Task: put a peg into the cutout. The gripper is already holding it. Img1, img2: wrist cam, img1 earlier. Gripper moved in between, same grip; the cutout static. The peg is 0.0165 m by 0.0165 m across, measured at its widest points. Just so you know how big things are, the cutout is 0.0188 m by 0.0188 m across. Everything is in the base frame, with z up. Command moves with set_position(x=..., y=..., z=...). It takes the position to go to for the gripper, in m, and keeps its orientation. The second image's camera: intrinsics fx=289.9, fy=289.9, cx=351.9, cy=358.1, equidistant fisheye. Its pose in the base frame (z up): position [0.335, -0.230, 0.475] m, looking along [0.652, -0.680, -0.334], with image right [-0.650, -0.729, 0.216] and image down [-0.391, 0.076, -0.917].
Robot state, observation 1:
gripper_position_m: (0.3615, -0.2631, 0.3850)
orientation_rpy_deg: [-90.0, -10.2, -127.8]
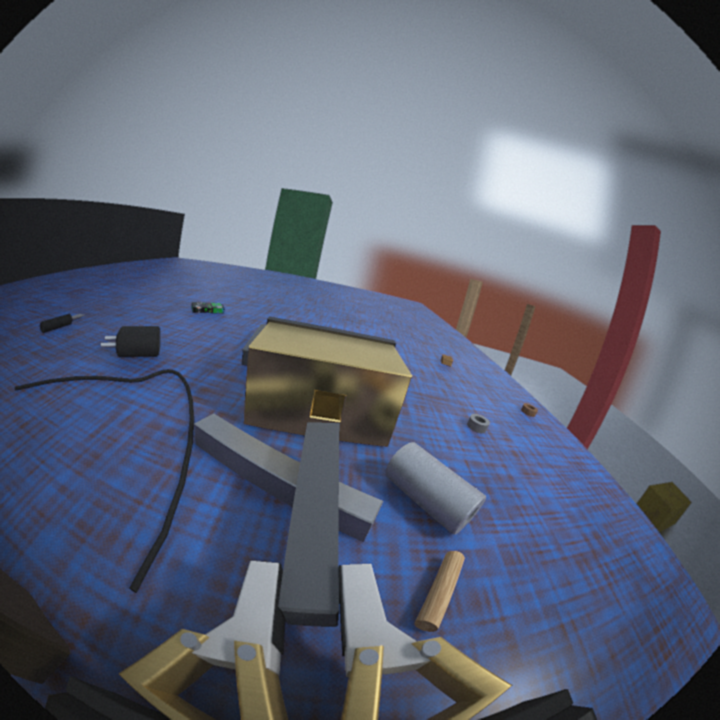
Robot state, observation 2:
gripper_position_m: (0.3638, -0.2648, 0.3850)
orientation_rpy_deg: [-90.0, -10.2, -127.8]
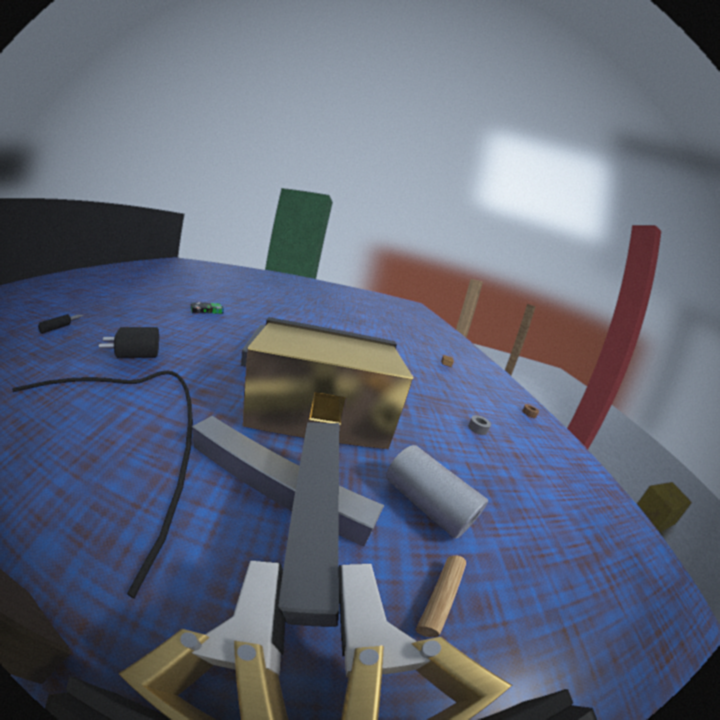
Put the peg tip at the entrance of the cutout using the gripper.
set_position(x=0.3846, y=-0.2837, z=0.3850)

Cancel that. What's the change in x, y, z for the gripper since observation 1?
(0.0023, -0.0017, 0.0000)

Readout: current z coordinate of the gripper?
0.3850 m
